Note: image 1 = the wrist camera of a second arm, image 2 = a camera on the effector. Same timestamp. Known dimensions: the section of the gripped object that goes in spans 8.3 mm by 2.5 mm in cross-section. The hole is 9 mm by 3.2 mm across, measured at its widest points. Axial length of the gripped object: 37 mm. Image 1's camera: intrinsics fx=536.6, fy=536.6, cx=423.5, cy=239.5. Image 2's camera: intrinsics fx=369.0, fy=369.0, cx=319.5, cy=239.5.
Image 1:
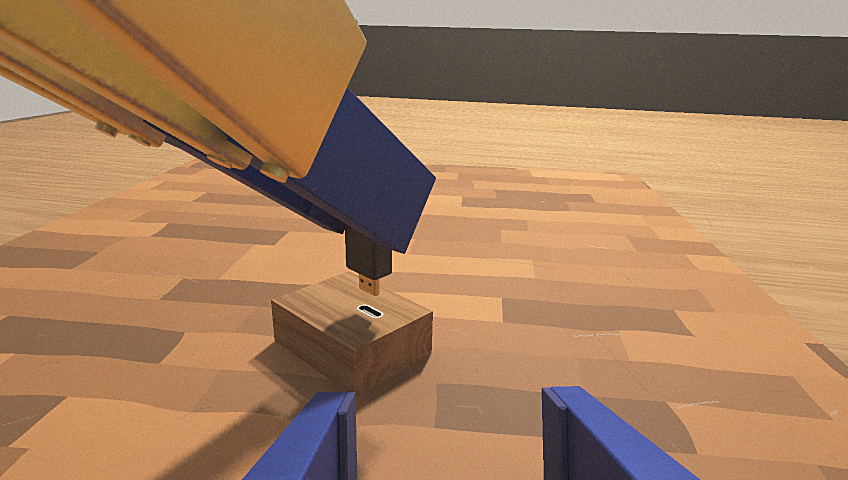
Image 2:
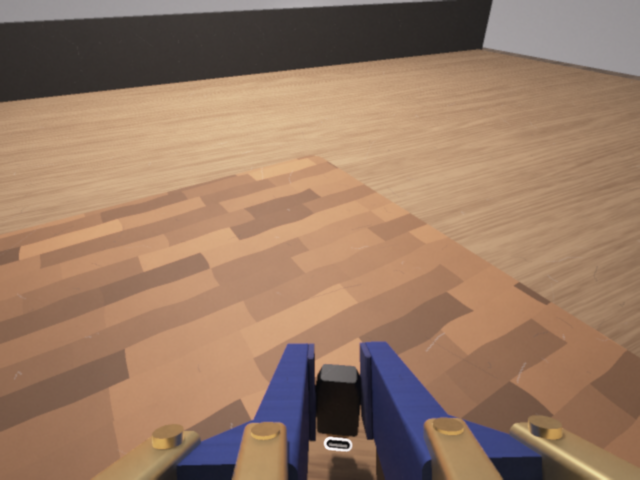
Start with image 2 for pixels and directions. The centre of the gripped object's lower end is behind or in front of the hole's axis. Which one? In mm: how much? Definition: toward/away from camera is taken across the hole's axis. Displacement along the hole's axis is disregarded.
0.0 mm
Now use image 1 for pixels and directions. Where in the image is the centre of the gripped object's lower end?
[369, 291]
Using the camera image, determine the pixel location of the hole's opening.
[370, 311]
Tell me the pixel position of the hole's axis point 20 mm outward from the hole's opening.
[369, 252]
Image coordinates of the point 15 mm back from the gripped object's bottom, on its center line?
[368, 246]
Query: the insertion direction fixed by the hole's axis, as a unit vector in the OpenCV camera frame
[-0.02, 0.93, 0.36]
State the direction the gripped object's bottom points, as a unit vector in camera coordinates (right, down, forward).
[-0.02, 0.93, 0.36]
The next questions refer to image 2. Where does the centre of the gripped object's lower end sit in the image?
[337, 434]
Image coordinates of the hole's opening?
[338, 444]
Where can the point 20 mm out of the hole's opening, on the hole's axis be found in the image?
[339, 415]
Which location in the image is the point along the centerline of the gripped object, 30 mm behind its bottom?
[338, 386]
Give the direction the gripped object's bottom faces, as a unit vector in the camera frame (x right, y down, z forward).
[0.02, 0.81, 0.58]
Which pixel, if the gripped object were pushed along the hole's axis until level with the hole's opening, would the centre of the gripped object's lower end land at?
[337, 444]
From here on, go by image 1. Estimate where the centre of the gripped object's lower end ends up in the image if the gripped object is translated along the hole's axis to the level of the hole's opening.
[369, 310]
